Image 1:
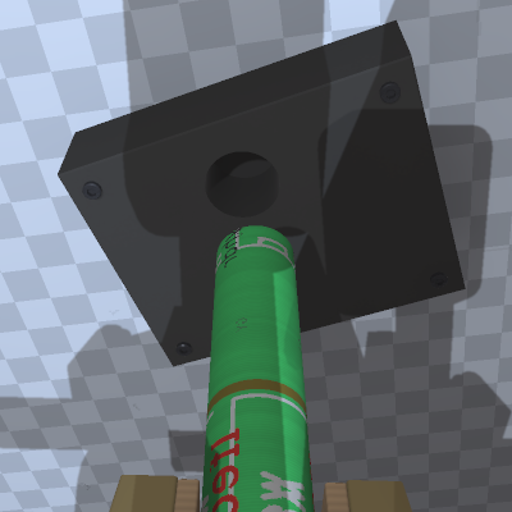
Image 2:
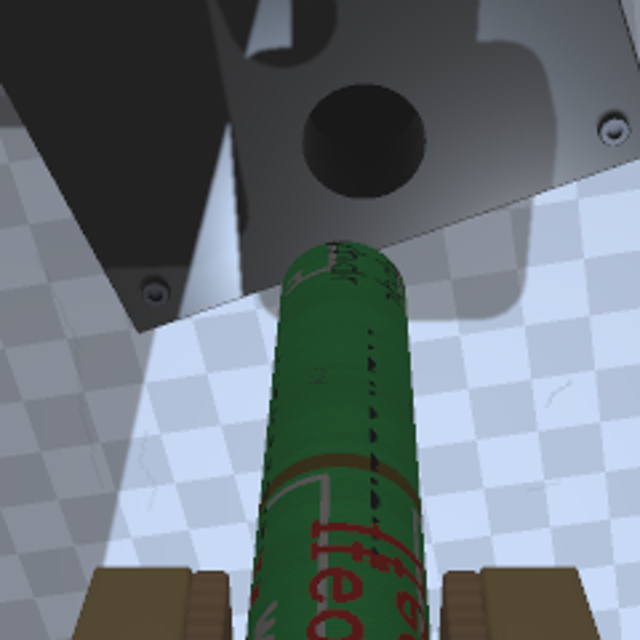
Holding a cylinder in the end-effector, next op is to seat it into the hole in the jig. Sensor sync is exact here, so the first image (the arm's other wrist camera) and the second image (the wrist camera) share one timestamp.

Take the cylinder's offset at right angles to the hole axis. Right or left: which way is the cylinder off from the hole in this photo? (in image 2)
It's off to the left.
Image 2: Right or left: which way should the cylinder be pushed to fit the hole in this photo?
It should be pushed to the right.
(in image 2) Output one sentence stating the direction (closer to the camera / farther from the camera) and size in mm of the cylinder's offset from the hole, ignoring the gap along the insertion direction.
The cylinder is 4.4 mm farther from the camera.
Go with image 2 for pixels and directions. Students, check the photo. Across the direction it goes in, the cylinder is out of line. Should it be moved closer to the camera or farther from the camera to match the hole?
Closer
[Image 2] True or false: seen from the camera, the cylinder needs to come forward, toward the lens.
True
